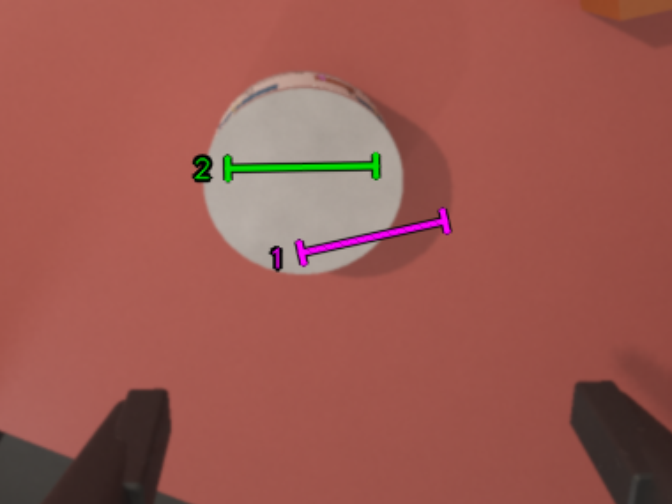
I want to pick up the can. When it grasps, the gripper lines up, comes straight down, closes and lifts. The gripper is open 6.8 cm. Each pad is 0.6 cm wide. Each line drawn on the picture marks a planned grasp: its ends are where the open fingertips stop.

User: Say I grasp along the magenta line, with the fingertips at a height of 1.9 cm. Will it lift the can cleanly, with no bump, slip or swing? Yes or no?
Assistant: No
